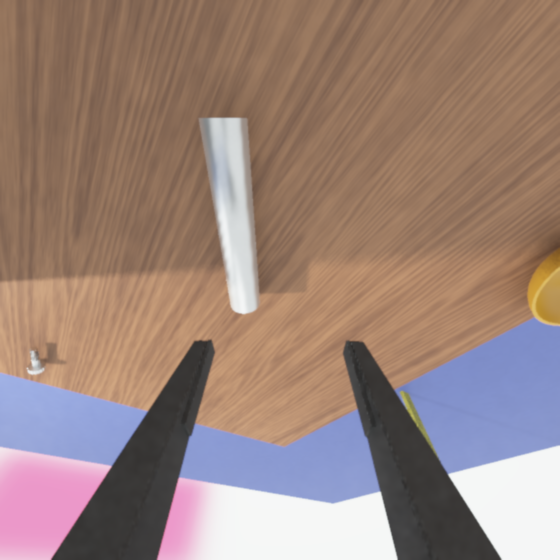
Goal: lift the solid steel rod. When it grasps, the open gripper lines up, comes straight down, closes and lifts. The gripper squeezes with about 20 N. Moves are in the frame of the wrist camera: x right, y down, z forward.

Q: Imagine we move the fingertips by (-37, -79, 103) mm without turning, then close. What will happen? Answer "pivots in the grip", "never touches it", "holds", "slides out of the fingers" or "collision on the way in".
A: holds

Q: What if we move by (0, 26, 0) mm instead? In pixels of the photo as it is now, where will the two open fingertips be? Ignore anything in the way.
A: (213, 399) and (344, 400)

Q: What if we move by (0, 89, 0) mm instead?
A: (214, 530) and (344, 530)
